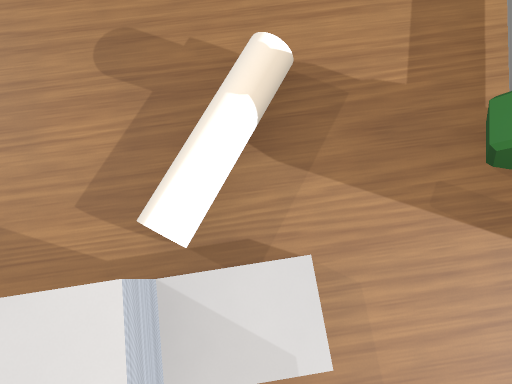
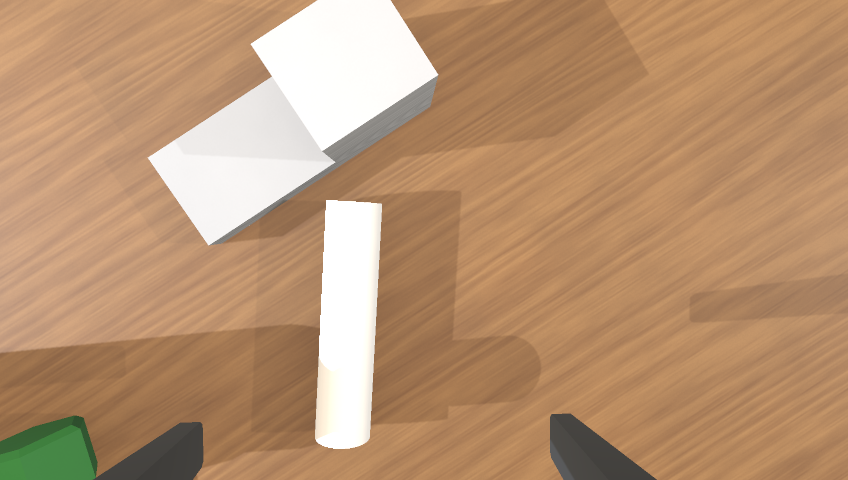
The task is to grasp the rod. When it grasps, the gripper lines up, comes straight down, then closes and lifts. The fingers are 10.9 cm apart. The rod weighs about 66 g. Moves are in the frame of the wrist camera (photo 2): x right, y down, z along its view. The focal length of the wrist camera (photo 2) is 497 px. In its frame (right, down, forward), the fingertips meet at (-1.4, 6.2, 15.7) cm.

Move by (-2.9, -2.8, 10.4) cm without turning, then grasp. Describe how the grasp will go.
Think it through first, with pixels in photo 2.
Open fingertips: (235, 307) and (445, 304)
Their height above the table: 0.6 cm
Way in: clear.
The fingers overlap it by 2.2 cm from their tips.
Width at the pads: 2.7 cm
Once gripped, the pads press on it head-on.
Weight: about 66 g
Center of mass: (348, 320), 0.6 cm horizontally from the middle of where it's gripped
The pads can hold that.
Answer: It's held firmly, and lifts cleanly.

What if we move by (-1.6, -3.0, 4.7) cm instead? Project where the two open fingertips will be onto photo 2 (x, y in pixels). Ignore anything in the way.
(215, 321) and (482, 317)

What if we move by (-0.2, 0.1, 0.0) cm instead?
(197, 444) and (544, 435)

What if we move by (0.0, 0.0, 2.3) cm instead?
(232, 415) and (533, 408)
